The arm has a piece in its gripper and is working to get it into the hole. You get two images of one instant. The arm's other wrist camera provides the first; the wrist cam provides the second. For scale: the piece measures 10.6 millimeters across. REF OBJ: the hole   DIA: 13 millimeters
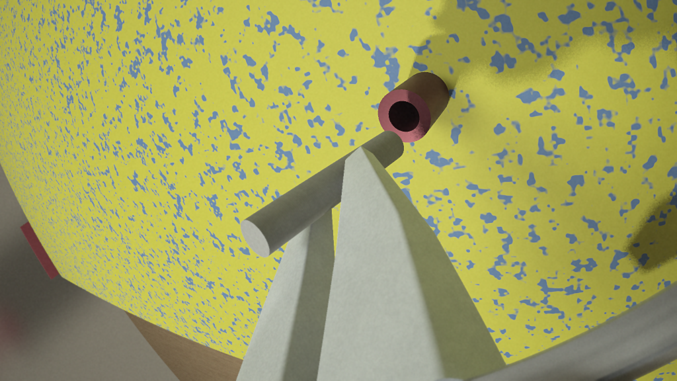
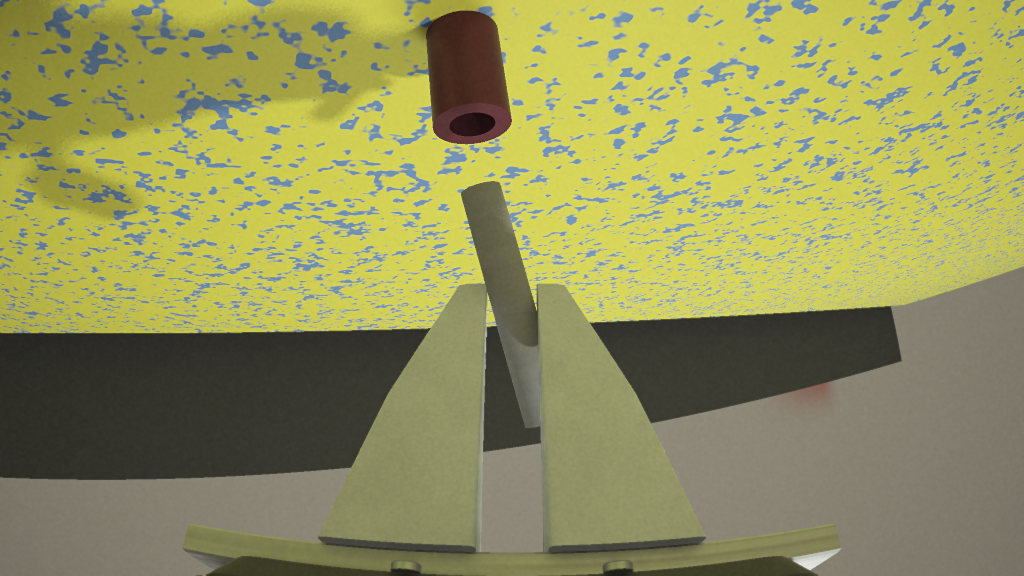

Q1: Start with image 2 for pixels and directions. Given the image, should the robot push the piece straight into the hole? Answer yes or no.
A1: No. Swing the piece's back end 8 degrees left and 7 degrees towards the camera, pivoting on its leading end. Move the piece 3.9 mm away from the camera. Then push it straight in.

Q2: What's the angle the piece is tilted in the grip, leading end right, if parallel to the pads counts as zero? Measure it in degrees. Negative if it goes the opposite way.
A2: -16
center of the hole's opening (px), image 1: (403, 116)
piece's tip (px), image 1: (390, 144)
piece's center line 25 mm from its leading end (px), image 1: (346, 175)
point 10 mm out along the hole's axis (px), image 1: (395, 124)
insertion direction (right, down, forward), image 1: [0.47, -0.48, 0.74]
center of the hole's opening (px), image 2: (472, 124)
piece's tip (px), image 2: (480, 189)
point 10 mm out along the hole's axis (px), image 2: (476, 155)
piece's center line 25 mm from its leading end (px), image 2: (506, 281)
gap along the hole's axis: 21.9 mm
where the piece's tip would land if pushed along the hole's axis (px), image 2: (472, 117)
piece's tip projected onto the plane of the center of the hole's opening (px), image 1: (410, 124)

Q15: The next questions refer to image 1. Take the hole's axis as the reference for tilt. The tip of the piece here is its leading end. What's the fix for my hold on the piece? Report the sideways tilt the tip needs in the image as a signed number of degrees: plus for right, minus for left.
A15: -11°

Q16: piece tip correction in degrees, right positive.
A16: -11
